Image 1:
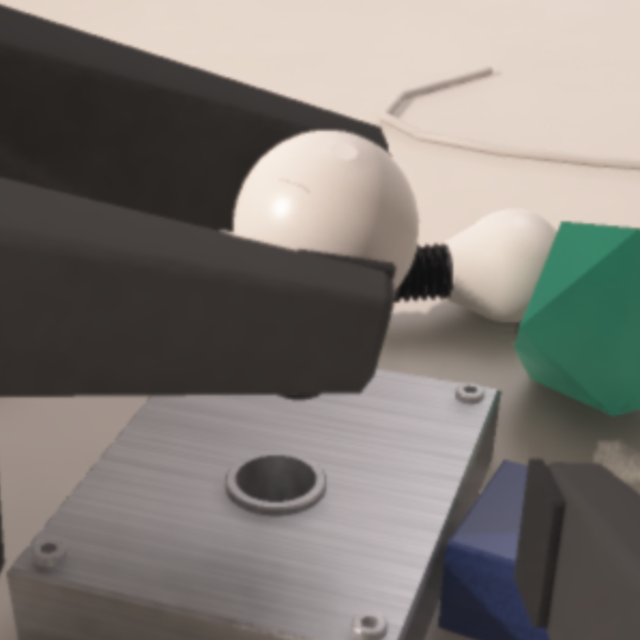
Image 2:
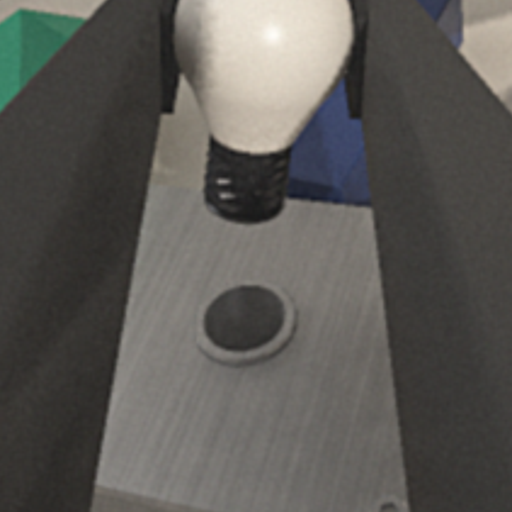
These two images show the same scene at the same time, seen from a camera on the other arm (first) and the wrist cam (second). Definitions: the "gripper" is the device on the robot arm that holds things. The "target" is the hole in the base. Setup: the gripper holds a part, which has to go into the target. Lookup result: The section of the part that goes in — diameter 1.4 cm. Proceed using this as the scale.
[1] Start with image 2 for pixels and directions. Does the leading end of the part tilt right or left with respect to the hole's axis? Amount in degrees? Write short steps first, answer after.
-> Leading end at (243, 202)
30 mm back along its center line: (263, 38)
If it were straight, that would be at (210, 54)
The difference has a component of 55.9 px right
At about 6.64 px/mm, that's 55.9 / 6.64 = 8.4 mm
Its rear end leans asin(8.4 / 30) = 16° that way, so its leading end points left
Final answer: Left, 16°
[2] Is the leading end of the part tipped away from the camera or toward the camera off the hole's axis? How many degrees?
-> Toward, 6°
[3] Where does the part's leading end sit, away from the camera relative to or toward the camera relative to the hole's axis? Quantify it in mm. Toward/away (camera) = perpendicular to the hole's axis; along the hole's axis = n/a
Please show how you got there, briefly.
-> Image 2: leading end at (243, 202), hole at (244, 317)
Image 1: leading end at (293, 372), hole at (275, 478)
Let g be the gap along the axis, d the offset away from image 2's camera, and s the offset to the right in image 2
s ≈ 4.4 mm
In image 2 it looks 17.8 mm out along the axis: 0.66 g + 0.75 d - 0.01 s = 17.8
In image 1 it looks 2.9 mm across the axis (right is positive): 0.99 d + 0.16 s = 2.9
Solving: g = 24.5 mm, d = 2.2 mm
Final answer: Away, 2.2 mm
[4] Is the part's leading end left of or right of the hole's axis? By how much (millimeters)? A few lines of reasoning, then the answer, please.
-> Leading end at (243, 202), hole at (244, 317)
Gap along the axis ≈ 24.5 mm
Pushed straight in, it lands at (265, 301)
Its miss has a component of 24.6 px right
Scale that way ≈ 5.61 px/mm
Offset = 24.6 / 5.61 = 4.4 mm
Final answer: Right, 4.4 mm
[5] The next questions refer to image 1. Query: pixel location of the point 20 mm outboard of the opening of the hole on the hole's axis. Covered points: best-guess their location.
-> (275, 383)
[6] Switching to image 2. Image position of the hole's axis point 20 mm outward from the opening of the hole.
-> (224, 237)
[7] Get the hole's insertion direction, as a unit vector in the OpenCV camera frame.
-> [0.15, 0.81, 0.56]
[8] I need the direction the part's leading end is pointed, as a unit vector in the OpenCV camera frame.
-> [-0.11, 0.90, 0.43]
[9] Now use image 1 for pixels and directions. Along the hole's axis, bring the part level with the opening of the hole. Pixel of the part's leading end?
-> (292, 490)
